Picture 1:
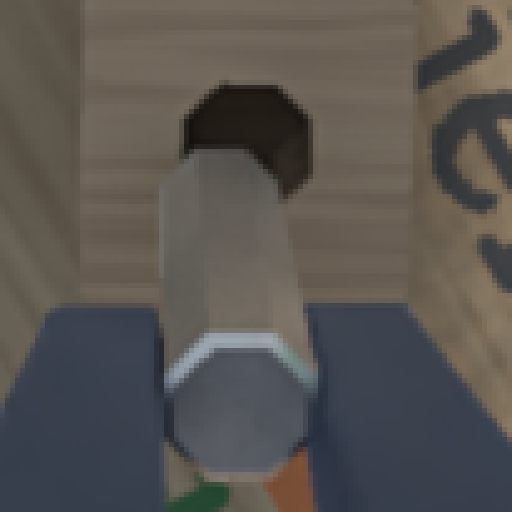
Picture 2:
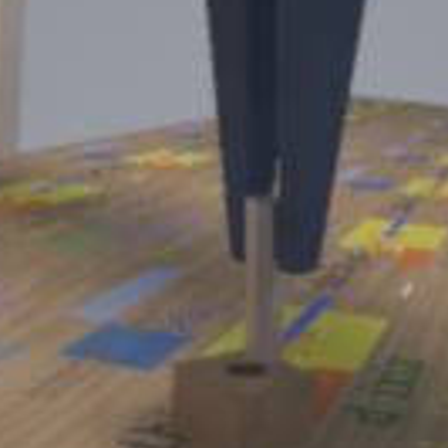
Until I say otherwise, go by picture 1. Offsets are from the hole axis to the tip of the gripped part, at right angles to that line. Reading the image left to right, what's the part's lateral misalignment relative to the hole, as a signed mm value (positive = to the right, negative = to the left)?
-1.8 mm
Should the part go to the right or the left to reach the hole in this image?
The right
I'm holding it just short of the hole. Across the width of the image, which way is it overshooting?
To the left.
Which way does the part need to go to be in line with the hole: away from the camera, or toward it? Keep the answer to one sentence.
It needs to go toward the camera.
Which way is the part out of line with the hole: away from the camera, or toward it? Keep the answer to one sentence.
It is out of line away from the camera.
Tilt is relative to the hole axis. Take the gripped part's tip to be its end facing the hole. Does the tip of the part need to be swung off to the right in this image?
Yes.
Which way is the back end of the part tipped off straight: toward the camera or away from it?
The back end is tipped toward the camera.
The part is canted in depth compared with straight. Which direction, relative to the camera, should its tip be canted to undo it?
Toward the camera
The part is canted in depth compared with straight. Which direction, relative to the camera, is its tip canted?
Away from the camera
